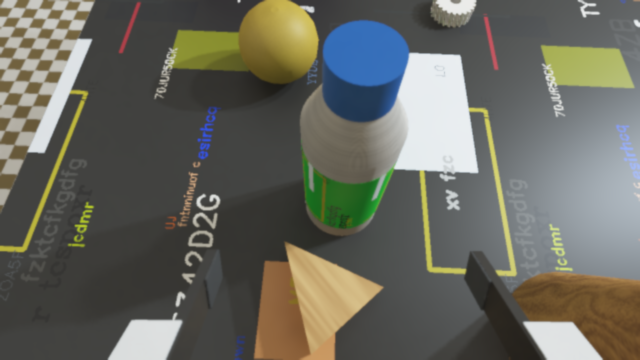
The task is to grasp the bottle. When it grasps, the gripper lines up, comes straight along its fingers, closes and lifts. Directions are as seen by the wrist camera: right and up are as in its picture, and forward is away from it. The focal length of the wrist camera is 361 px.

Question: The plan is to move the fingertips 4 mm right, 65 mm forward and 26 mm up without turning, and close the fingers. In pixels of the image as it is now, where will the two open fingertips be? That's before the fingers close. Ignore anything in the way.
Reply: [261, 187] and [425, 188]

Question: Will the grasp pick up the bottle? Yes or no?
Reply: Yes
